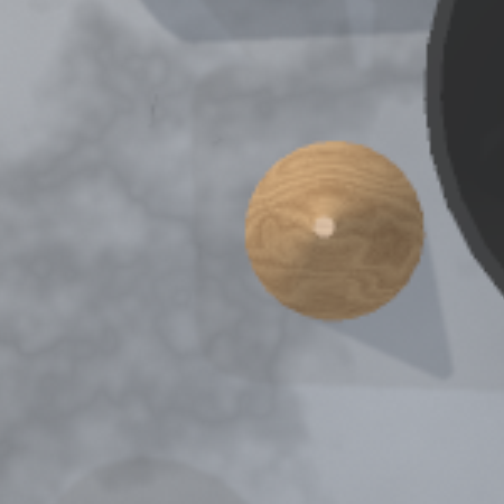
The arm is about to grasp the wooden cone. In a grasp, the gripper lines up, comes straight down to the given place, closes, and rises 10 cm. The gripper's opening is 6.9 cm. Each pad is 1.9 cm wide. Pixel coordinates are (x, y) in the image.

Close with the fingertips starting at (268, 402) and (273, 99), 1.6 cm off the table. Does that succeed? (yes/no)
no
